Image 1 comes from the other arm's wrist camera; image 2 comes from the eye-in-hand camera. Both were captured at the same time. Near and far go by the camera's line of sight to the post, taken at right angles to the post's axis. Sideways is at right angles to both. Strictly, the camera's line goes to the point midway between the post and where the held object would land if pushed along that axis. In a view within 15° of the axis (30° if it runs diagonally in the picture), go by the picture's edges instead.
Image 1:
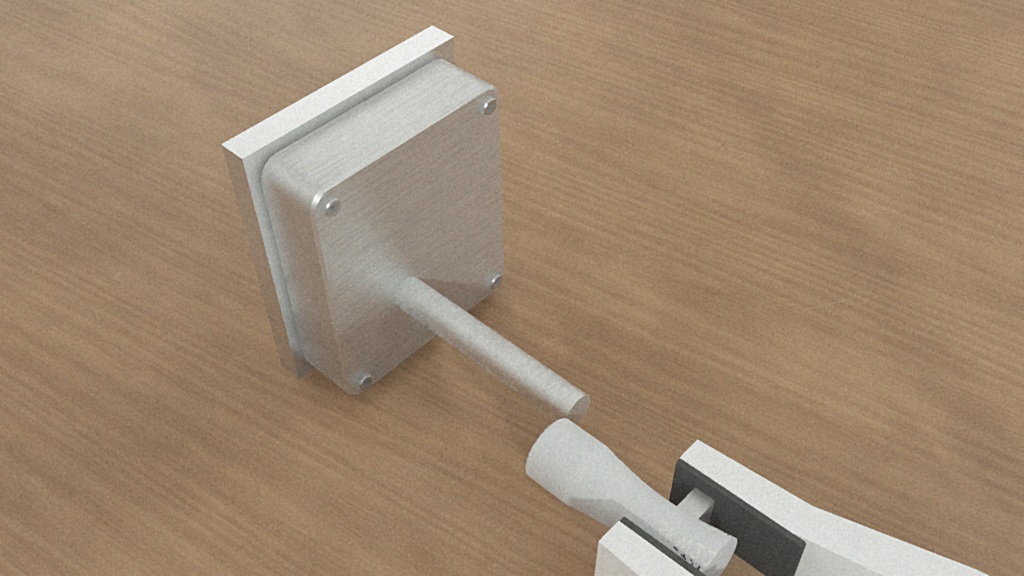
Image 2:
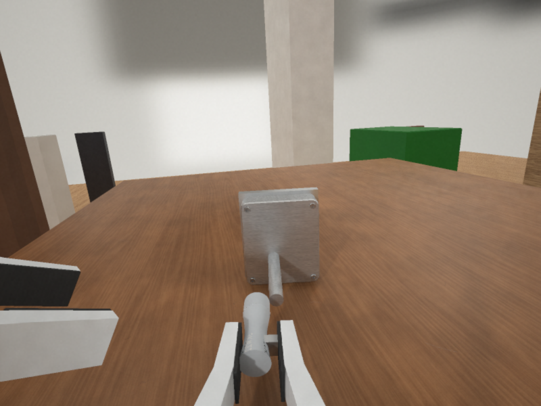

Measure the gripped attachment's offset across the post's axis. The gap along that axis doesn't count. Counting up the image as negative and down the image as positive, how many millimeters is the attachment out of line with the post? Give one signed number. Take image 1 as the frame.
+11 mm
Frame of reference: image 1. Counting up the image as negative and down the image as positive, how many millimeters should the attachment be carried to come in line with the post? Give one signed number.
-11 mm
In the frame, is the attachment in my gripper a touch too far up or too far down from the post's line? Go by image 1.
down
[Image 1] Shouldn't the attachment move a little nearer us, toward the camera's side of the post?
No
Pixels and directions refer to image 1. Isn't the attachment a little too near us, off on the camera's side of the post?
Yes
